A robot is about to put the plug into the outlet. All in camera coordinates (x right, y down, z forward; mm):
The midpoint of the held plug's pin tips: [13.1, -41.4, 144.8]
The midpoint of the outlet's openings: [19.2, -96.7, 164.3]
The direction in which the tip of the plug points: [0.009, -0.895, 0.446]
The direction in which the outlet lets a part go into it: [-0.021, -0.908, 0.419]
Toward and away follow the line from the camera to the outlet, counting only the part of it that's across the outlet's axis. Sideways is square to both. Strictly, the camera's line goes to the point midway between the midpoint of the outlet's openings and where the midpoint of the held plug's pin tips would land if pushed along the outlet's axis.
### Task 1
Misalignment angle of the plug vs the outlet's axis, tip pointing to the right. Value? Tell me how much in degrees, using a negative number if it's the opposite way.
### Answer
1
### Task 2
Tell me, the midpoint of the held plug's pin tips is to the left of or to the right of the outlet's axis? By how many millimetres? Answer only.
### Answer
Left, 8 mm
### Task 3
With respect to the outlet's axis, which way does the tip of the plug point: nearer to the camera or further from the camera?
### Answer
Further
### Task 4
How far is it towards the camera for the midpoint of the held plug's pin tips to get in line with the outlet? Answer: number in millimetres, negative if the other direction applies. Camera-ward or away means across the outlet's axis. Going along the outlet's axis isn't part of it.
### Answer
4
